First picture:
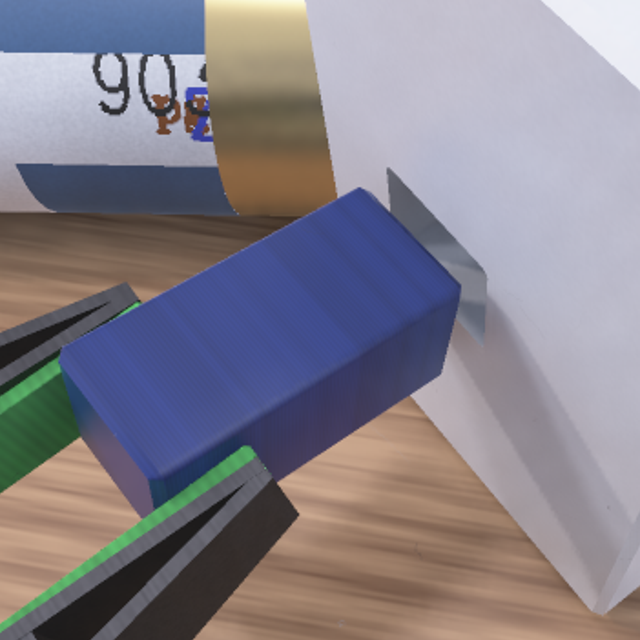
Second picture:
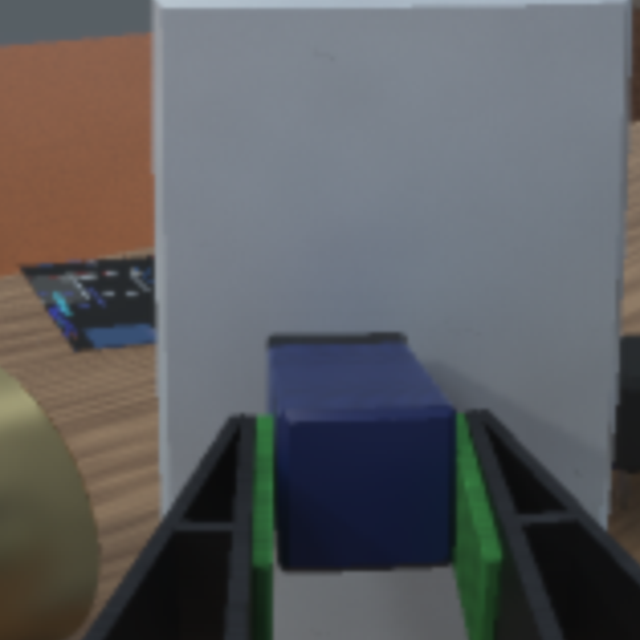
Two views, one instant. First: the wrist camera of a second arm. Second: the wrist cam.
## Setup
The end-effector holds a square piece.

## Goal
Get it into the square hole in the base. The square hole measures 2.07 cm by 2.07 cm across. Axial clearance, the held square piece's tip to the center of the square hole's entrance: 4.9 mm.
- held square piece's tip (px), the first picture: (407, 280)
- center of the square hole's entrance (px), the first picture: (436, 260)
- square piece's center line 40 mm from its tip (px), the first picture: (142, 438)
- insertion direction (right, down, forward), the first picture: [0.79, -0.55, 0.26]
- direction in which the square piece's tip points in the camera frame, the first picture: [0.76, -0.49, 0.43]
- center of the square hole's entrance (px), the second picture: (336, 396)
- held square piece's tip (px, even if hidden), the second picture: (338, 409)
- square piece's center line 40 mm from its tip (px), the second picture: (365, 484)
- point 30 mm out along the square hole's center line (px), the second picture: (346, 484)
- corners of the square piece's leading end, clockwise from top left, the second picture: (275, 351), (400, 349), (400, 465), (275, 468)
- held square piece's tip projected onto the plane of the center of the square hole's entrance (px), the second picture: (336, 397)
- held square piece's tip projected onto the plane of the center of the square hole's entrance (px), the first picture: (436, 260)
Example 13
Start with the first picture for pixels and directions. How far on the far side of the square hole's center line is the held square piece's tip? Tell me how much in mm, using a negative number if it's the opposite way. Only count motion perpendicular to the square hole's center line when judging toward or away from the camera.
0
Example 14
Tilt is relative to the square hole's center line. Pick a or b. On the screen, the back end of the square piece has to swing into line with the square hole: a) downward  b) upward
a
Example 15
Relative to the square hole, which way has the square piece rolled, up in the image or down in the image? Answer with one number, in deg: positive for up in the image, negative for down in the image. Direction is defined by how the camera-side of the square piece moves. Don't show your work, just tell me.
0
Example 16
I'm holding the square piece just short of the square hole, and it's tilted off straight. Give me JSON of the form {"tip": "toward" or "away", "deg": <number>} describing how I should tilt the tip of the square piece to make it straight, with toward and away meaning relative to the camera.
{"tip": "toward", "deg": 10}
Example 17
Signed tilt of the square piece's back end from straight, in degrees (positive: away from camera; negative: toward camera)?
-10°
